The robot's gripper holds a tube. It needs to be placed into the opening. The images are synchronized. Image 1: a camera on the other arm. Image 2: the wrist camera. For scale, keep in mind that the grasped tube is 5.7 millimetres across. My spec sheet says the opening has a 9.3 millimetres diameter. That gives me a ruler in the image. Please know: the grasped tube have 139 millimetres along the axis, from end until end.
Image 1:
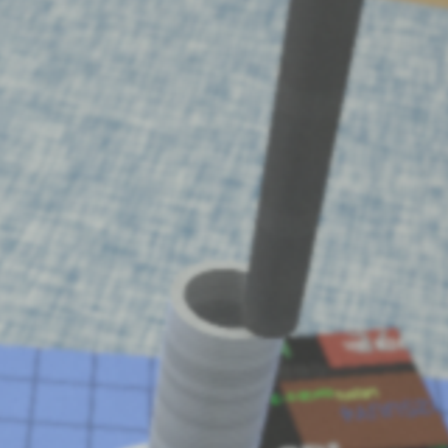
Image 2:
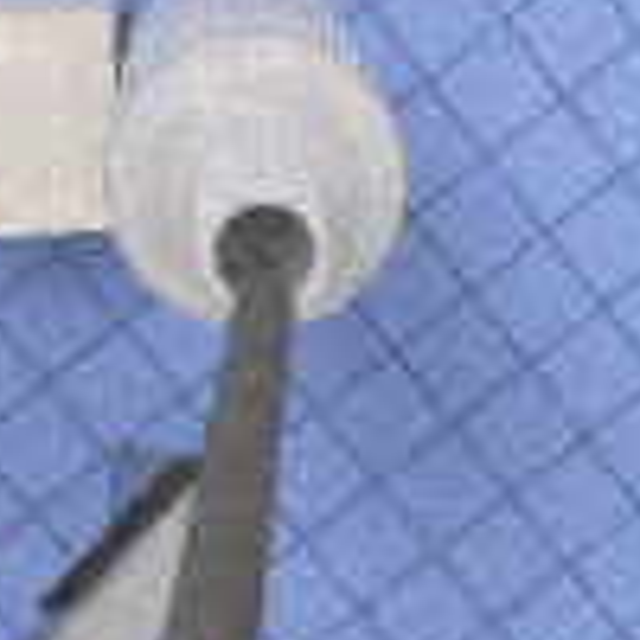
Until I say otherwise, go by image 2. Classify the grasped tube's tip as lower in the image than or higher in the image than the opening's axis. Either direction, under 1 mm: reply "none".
Lower

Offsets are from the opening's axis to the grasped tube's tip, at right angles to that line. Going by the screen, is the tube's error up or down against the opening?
The error is down on the screen.

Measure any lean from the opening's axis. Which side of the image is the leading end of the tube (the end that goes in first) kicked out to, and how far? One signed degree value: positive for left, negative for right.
-3°

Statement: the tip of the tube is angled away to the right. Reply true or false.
true

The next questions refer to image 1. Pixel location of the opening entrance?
x=230, y=298

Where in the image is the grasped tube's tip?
x=269, y=318

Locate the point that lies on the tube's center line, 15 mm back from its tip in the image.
x=291, y=196

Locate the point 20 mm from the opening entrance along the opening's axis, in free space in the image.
x=262, y=124

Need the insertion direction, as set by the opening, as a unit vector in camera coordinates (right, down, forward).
[-0.04, 0.68, 0.73]

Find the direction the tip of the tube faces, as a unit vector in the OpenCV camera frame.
[0.00, 0.65, 0.76]

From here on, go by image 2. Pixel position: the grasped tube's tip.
x=264, y=306

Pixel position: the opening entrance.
x=265, y=253

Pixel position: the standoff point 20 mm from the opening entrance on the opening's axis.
x=271, y=299

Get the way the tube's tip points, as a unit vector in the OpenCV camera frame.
[0.02, -0.24, 0.97]

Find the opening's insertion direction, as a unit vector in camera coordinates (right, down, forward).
[-0.04, -0.24, 0.97]

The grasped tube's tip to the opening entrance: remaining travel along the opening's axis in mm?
0.3 mm

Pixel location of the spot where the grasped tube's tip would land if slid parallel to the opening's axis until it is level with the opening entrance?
x=264, y=305

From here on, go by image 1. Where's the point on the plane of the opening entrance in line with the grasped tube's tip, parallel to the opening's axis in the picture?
x=269, y=321
